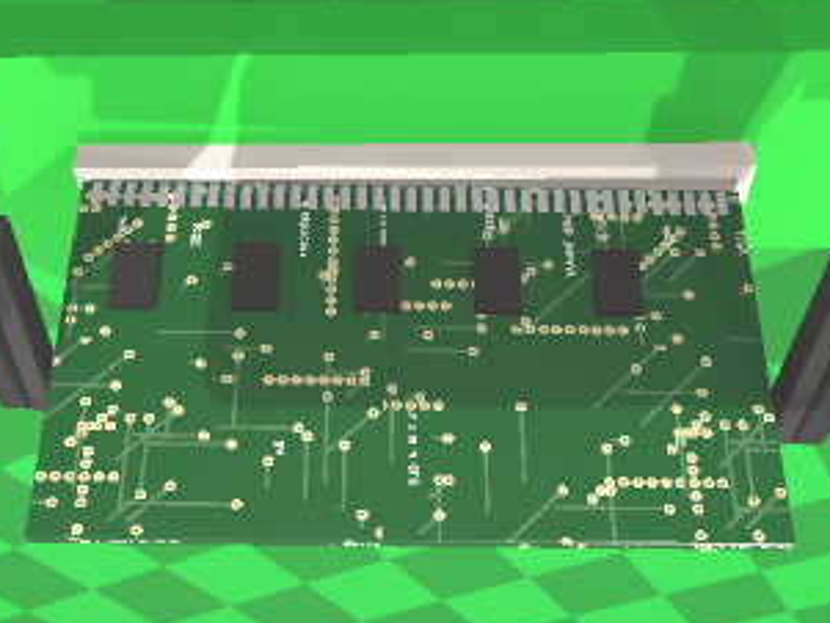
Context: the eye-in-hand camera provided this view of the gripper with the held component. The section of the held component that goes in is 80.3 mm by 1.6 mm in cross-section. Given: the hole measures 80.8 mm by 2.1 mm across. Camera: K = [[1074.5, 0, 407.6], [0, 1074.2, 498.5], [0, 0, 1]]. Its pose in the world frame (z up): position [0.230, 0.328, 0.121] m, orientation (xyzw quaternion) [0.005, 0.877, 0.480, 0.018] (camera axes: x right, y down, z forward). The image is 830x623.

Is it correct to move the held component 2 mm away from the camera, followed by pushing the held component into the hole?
No. Tilt the held component's rear end 8° toward the camera, pivoting on its leading end. Twist it 3° counterclockwise, as seen from its rear end. Then make that move, and guide it straight in.
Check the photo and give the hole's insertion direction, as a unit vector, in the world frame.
[0.00, 0.00, -1.00]
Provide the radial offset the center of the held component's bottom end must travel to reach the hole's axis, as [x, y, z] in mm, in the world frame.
[0.3, 1.6, 0.0]
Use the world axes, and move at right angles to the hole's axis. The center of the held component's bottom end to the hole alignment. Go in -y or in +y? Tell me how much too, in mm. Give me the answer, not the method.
+y, 2 mm
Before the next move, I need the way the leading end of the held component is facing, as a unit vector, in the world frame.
[0.02, -0.14, -0.99]
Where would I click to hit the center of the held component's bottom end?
(412, 188)
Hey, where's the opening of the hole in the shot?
(411, 185)
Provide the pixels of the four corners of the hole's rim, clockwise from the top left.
(101, 179), (726, 177), (722, 190), (106, 192)
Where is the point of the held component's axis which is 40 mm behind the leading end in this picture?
(412, 481)
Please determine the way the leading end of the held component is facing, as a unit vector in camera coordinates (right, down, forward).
[0.00, -0.91, 0.42]
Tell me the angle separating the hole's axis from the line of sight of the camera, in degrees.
41°
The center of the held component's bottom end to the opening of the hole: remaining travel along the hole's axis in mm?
3 mm
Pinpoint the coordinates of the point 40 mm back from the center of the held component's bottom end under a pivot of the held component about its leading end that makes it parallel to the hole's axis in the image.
(403, 455)
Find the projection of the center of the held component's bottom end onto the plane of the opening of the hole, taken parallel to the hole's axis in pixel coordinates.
(412, 174)
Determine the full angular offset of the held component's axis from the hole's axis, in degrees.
8°
